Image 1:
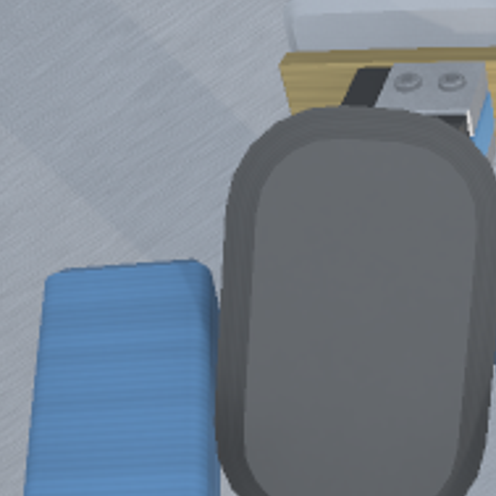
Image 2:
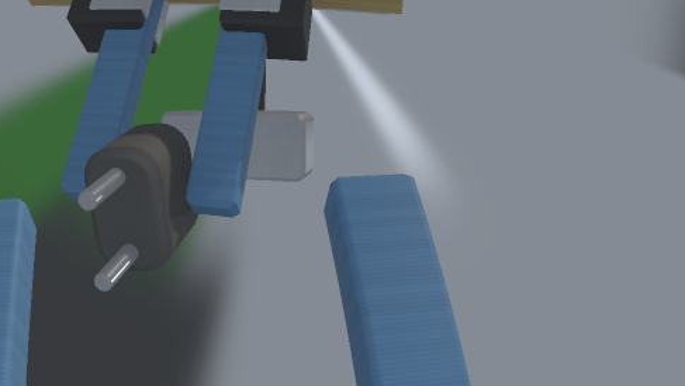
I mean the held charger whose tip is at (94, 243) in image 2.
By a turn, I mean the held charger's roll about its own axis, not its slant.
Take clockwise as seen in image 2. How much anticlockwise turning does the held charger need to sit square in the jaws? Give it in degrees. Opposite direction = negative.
-8
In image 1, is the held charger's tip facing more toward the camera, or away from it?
away
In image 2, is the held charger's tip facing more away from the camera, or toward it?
toward
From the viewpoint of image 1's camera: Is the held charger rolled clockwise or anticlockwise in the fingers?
clockwise
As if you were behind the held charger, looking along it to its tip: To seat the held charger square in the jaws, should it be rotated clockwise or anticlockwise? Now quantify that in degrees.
8 deg anticlockwise
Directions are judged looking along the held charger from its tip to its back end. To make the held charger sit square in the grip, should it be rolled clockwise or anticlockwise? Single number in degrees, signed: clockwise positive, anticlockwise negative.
8
